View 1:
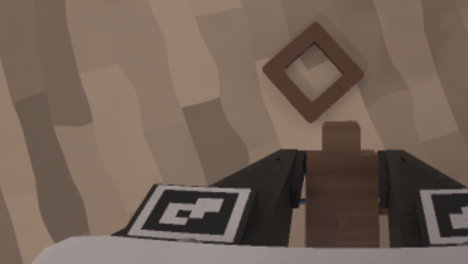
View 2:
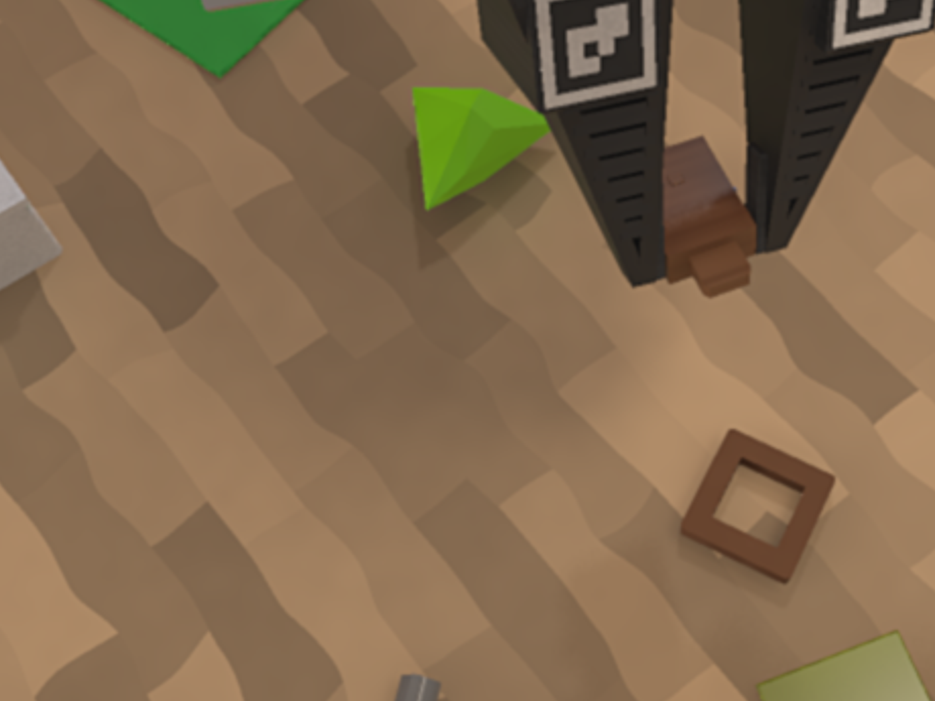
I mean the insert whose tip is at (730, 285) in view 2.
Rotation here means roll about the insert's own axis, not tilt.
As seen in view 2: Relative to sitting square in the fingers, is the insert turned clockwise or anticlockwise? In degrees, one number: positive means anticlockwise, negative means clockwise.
7
